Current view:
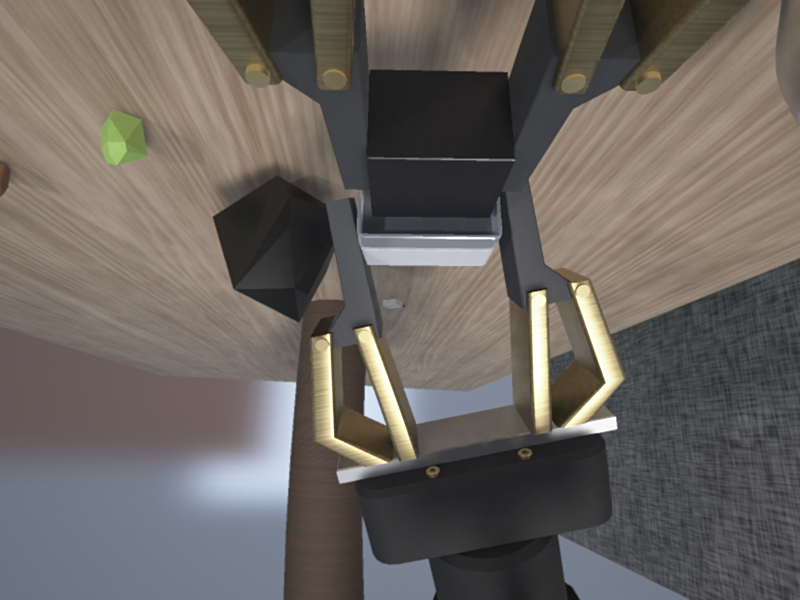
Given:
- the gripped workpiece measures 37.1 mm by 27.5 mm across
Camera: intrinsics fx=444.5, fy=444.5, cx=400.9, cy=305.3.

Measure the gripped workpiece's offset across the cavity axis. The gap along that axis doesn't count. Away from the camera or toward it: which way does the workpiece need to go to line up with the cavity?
toward

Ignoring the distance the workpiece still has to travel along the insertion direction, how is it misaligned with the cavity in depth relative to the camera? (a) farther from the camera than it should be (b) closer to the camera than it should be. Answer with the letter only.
a
